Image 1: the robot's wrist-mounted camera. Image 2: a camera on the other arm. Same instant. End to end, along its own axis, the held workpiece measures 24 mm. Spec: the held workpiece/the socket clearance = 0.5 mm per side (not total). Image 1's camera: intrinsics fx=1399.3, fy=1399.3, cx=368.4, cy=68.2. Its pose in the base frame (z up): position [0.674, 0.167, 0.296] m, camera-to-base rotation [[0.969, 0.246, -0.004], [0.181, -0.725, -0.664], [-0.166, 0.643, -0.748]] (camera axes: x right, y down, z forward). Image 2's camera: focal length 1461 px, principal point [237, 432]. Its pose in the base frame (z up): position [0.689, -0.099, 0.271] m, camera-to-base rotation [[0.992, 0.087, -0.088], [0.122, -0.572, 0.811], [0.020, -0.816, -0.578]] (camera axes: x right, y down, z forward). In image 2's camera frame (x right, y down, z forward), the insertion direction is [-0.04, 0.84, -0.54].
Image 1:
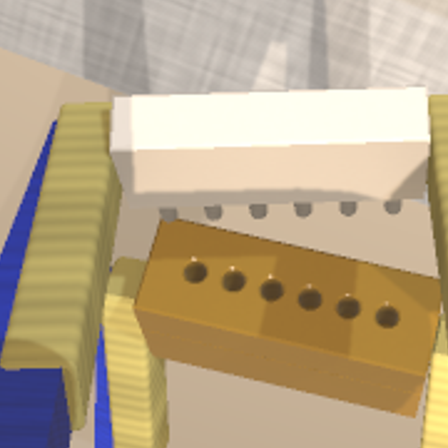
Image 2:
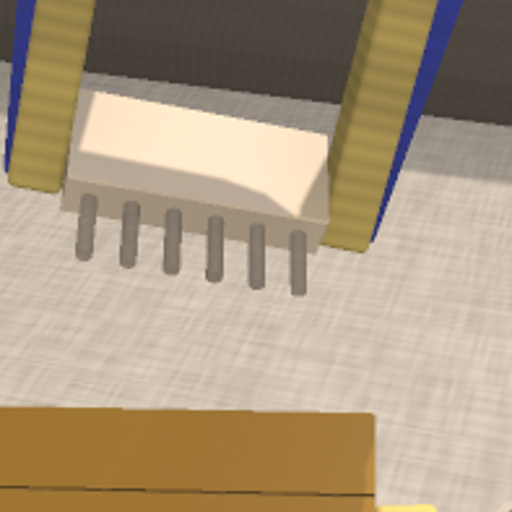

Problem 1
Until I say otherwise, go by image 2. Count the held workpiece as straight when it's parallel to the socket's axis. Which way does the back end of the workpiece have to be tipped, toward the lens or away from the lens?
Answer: Toward the lens

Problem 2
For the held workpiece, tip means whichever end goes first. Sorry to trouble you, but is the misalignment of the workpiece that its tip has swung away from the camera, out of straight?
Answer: No

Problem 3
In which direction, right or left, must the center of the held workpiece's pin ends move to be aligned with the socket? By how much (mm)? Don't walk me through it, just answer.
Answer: right, 0.9 mm

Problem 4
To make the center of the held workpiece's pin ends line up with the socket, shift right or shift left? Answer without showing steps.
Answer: right

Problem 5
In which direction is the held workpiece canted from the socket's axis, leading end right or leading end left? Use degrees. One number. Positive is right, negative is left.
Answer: 2

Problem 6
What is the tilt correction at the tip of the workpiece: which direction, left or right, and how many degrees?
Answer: Left, 2°

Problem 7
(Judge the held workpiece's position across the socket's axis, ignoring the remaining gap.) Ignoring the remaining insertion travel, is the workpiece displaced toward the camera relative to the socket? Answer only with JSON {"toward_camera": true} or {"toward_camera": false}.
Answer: {"toward_camera": false}

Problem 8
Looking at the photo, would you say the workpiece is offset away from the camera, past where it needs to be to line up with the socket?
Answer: Yes

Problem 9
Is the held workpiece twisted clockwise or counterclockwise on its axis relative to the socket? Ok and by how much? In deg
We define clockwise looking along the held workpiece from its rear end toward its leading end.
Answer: counterclockwise, 15°
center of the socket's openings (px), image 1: [290, 293]
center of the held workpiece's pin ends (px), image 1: [281, 210]
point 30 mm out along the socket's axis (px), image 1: [285, 209]
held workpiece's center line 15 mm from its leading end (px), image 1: [274, 154]
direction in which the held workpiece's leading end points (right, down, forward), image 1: [-0.01, 0.48, 0.88]
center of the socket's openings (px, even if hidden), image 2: [188, 441]
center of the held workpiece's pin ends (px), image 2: [192, 273]
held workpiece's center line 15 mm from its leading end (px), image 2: [196, 178]
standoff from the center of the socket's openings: 24.1 mm
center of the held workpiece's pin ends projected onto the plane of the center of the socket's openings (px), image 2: [179, 451]
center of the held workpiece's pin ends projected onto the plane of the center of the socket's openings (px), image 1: [286, 276]

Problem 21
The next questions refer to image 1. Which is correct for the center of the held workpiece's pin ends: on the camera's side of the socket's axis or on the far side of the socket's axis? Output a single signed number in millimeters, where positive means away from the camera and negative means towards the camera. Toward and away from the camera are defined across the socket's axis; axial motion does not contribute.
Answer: 2.2

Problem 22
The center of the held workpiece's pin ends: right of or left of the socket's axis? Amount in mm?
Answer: left, 0.4 mm
